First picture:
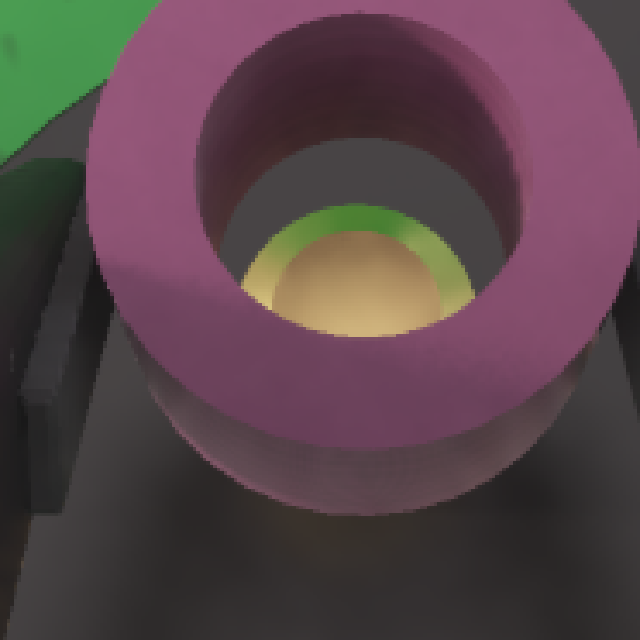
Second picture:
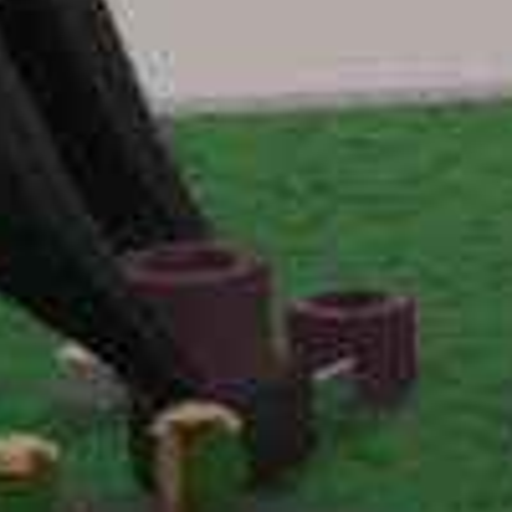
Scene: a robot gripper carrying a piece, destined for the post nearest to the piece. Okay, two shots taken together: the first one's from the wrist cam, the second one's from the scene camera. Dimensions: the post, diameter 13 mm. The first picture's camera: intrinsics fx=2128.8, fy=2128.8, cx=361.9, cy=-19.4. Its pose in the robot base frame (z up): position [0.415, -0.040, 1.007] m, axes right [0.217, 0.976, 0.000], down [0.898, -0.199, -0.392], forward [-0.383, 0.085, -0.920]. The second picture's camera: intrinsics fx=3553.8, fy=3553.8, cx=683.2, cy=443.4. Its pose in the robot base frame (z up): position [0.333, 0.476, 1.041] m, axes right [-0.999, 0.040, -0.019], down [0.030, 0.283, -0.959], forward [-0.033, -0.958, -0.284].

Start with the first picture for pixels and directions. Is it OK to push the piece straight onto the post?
Yes. It's lined up and straight, so guide it straight on.
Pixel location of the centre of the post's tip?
(356, 312)
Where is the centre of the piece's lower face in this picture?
(361, 274)
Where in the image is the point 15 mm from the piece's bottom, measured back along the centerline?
(363, 183)
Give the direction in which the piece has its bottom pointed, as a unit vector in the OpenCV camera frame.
[-0.01, 0.39, 0.92]
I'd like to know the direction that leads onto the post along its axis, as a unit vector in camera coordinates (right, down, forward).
[0.00, 0.39, 0.92]
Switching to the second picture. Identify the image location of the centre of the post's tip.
(195, 412)
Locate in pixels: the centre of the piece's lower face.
(194, 373)
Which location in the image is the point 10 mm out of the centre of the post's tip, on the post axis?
(191, 347)
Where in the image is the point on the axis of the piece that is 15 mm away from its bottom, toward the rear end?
(188, 275)
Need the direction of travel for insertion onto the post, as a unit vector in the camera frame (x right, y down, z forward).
[0.02, 0.96, 0.28]
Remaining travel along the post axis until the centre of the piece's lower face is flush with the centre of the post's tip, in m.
0.0061 m
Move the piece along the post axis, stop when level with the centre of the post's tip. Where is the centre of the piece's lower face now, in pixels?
(197, 413)
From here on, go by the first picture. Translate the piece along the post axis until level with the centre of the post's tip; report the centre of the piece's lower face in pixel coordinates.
(361, 305)
